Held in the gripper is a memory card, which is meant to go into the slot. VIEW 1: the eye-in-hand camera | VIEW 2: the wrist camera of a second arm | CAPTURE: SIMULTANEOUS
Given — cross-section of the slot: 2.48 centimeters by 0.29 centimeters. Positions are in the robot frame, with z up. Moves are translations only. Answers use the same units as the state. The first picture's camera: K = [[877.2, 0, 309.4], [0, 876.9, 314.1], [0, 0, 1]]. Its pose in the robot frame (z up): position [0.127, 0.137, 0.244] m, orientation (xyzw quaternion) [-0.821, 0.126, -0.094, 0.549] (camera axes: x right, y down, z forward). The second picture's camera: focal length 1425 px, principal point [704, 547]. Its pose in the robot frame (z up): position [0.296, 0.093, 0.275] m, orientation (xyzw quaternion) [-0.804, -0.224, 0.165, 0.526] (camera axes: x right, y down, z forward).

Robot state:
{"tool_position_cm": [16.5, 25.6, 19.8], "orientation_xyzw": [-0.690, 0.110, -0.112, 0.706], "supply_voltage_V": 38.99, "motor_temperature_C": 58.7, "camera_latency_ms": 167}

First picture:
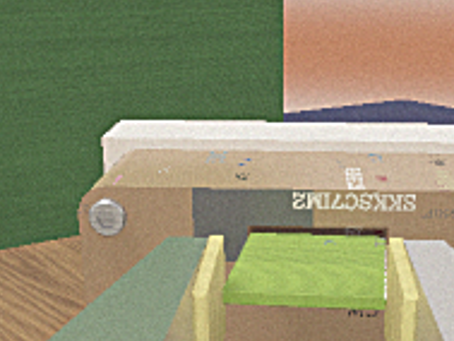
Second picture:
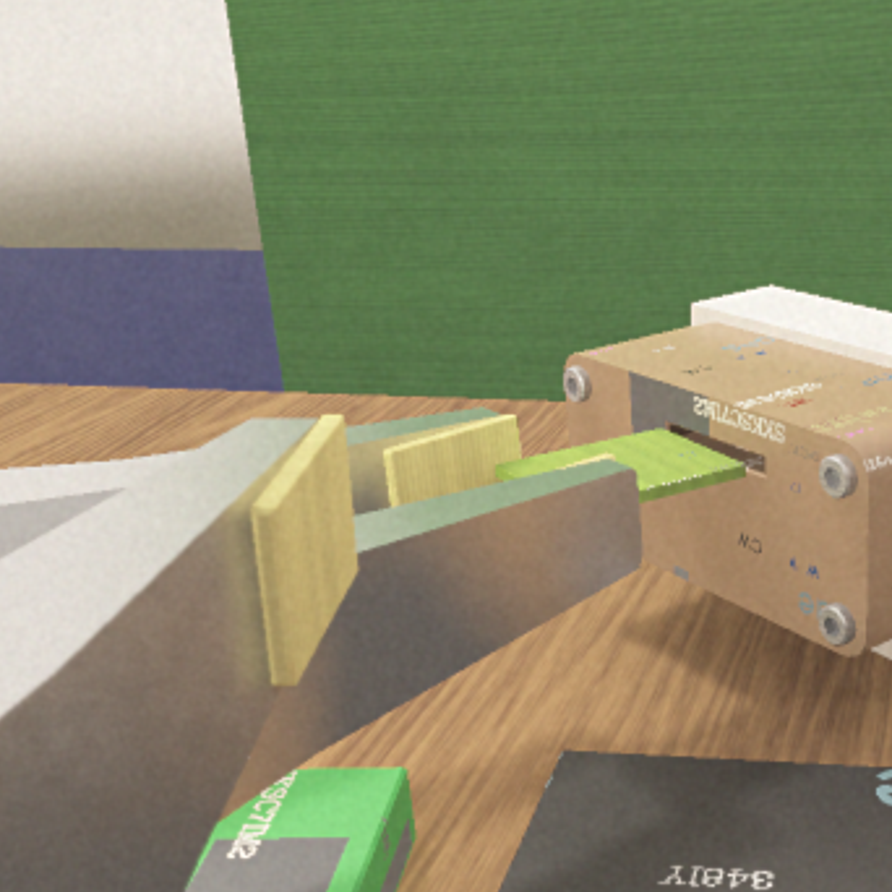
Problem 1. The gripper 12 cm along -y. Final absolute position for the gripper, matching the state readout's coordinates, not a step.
[16.5, 13.6, 19.8]
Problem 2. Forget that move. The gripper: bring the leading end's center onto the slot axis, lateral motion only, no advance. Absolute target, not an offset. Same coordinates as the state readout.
[16.5, 25.6, 19.8]
